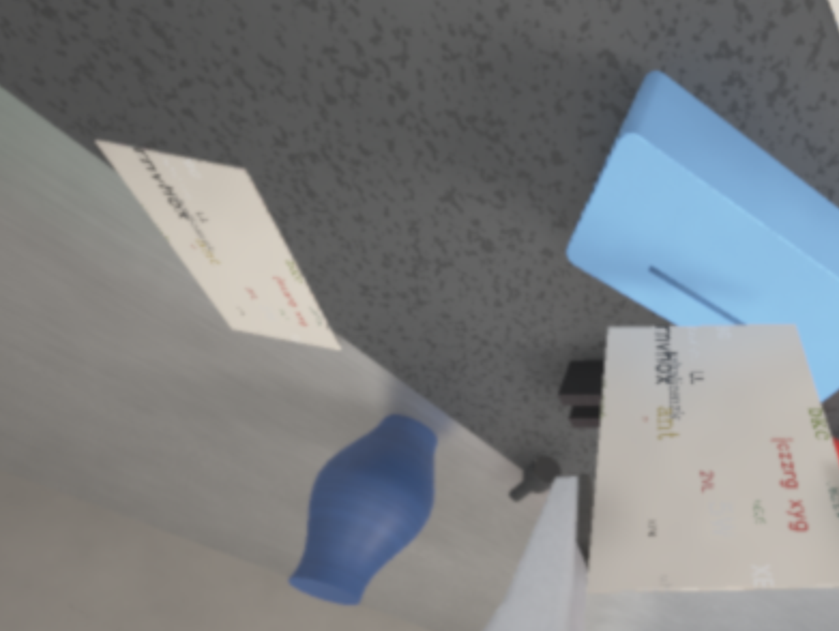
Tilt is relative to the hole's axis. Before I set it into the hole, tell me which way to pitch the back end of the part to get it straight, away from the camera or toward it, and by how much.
Away from the camera by 7°
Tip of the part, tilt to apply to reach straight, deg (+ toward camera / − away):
7°
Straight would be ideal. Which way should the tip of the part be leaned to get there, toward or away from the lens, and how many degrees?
Toward the lens, 7°
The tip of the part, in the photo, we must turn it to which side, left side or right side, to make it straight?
right
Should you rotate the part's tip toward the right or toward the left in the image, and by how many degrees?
Toward the right, 10°
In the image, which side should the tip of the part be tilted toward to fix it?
Right
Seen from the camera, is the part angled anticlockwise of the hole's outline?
Yes
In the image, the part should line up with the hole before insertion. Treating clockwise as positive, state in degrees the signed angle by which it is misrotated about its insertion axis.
-31°
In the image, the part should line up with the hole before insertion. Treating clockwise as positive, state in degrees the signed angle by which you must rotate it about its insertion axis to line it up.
+31°
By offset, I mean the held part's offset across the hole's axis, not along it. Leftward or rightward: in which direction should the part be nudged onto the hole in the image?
Rightward
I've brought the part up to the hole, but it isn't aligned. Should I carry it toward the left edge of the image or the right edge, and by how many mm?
The right edge, 6.7 mm
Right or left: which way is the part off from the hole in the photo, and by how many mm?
Left, 6.7 mm
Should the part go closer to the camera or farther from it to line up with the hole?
Farther
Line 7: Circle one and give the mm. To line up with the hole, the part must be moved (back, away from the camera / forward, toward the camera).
Back, away from the camera, 5.6 mm
